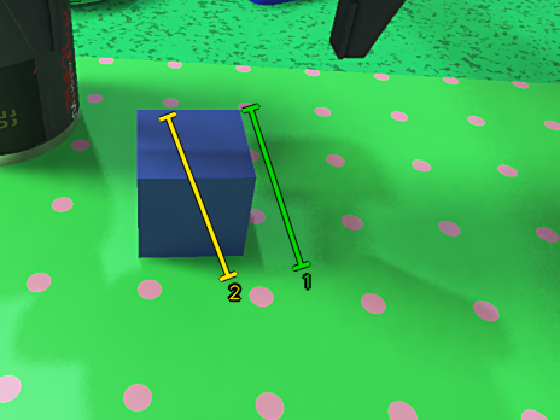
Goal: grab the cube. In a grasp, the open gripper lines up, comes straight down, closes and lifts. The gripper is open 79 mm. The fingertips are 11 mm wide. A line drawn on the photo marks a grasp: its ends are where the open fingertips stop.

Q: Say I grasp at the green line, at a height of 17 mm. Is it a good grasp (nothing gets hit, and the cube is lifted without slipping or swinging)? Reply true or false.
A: false
